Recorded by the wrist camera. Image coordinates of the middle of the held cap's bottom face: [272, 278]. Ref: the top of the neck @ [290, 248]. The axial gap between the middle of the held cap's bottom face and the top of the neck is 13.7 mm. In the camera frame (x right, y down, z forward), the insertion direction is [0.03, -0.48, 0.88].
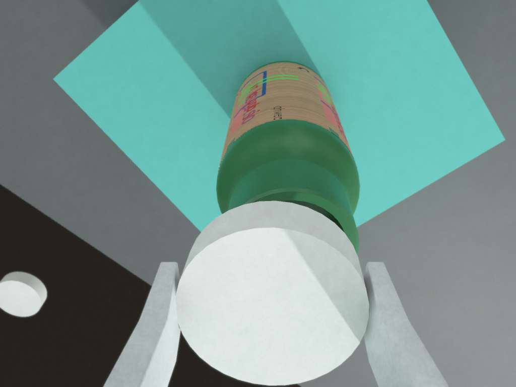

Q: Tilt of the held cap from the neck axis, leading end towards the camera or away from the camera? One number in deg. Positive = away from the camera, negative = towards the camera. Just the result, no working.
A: +4

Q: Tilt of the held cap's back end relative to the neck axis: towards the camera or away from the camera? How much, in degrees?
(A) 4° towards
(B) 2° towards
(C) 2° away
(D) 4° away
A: A

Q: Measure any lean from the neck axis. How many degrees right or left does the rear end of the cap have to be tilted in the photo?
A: 2° right.

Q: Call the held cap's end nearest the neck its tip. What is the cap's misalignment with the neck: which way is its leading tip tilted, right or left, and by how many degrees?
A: Right, 2 degrees

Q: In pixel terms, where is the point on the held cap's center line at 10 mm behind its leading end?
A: [271, 302]

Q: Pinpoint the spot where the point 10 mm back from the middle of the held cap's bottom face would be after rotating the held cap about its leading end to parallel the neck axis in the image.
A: [272, 305]

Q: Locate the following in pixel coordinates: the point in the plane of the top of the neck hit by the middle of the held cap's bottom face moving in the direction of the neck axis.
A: [272, 248]
